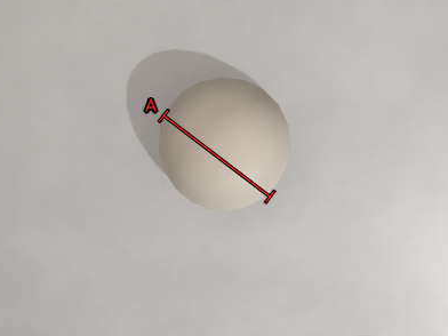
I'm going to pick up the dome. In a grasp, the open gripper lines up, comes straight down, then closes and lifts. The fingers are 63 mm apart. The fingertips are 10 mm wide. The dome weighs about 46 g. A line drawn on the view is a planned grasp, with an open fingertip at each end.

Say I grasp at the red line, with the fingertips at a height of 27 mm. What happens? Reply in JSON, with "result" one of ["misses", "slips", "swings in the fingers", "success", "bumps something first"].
{"result": "slips"}
